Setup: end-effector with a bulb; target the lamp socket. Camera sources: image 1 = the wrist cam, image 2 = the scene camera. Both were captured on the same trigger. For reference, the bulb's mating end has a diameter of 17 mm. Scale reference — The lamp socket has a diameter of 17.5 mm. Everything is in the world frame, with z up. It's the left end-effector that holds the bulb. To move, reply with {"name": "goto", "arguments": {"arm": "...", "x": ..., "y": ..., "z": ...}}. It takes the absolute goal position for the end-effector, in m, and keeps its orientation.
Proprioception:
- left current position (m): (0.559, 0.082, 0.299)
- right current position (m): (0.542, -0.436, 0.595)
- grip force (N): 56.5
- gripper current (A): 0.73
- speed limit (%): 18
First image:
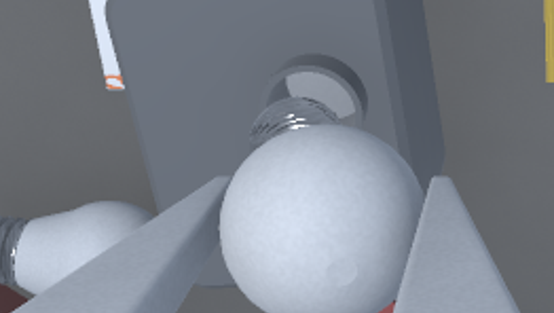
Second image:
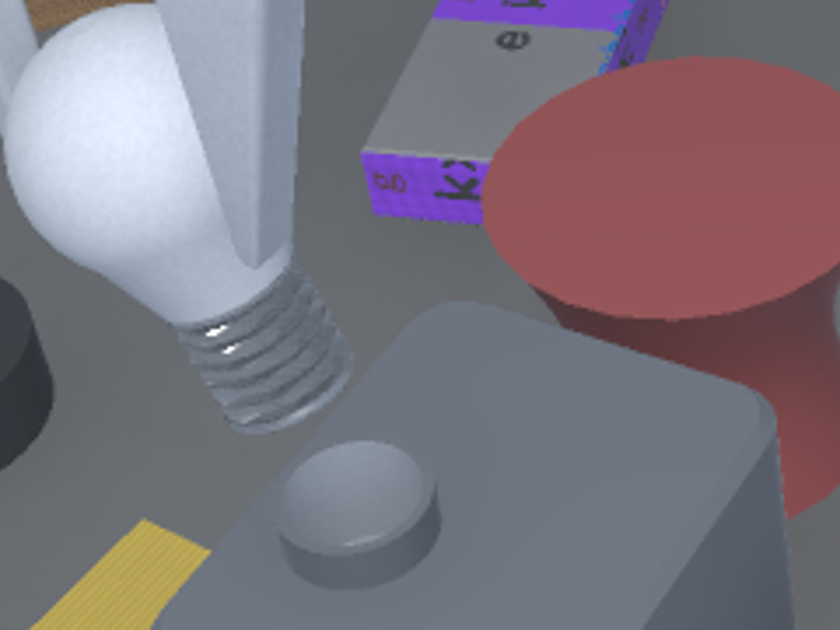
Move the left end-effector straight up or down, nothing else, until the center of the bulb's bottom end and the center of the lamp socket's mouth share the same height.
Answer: {"name": "goto", "arguments": {"arm": "left", "x": 0.559, "y": 0.082, "z": 0.279}}
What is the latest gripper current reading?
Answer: 0.73 A
